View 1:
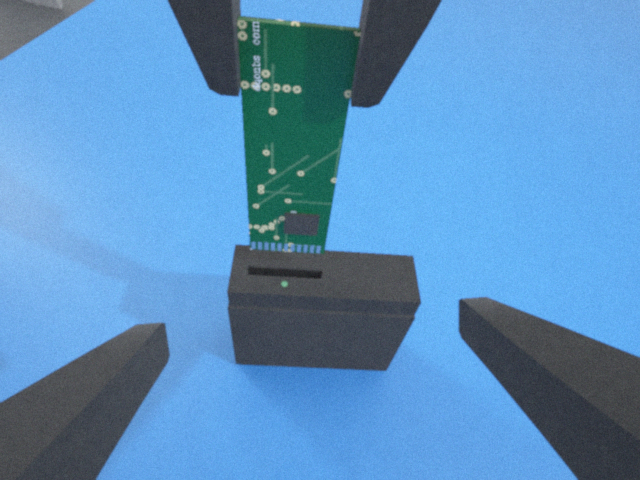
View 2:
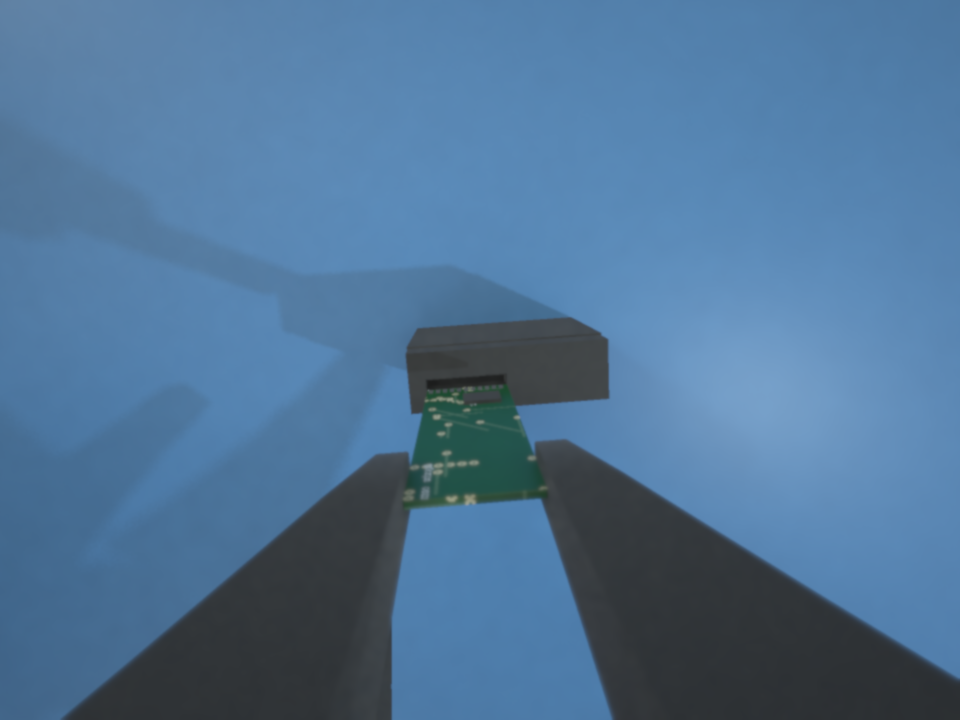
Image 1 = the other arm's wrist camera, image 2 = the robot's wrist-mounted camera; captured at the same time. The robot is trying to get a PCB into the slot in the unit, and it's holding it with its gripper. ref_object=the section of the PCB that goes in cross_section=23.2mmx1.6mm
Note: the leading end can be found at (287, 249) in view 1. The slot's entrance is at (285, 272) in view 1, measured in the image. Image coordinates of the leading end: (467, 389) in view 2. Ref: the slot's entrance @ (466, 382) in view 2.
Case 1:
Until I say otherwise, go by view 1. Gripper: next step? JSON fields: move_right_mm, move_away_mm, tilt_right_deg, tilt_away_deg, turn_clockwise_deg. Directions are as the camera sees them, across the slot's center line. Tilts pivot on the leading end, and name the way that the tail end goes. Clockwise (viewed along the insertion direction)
{"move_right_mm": -0.3, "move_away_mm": -0.6, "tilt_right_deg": 0, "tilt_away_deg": 0, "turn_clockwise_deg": 0}
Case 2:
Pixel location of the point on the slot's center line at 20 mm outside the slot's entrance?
(287, 233)
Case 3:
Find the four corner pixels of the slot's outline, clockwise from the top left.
(248, 266), (322, 270), (322, 278), (247, 274)
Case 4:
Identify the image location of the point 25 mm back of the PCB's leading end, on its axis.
(290, 192)
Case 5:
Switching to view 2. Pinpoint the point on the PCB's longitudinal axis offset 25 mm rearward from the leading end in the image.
(469, 416)
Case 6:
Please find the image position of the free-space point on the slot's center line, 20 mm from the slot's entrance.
(467, 399)
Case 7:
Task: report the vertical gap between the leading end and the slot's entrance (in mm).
11.4
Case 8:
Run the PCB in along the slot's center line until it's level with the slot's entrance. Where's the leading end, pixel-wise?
(466, 380)
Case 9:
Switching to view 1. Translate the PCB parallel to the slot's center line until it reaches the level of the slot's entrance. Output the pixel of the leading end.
(286, 270)
